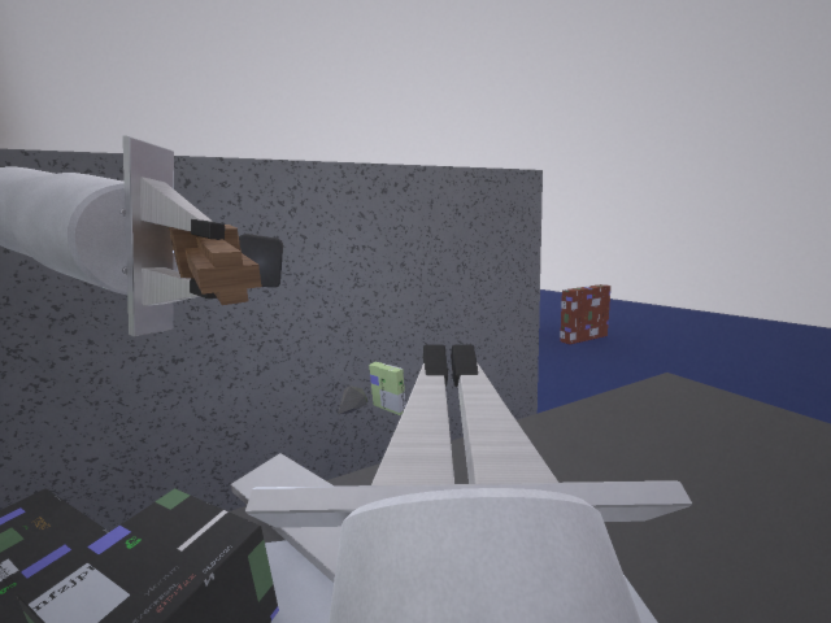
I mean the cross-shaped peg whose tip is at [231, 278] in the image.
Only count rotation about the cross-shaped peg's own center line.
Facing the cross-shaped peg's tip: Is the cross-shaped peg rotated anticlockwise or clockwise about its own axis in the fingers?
anticlockwise
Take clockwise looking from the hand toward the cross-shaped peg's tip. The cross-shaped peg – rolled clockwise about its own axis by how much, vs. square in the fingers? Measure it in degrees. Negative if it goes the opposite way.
+10
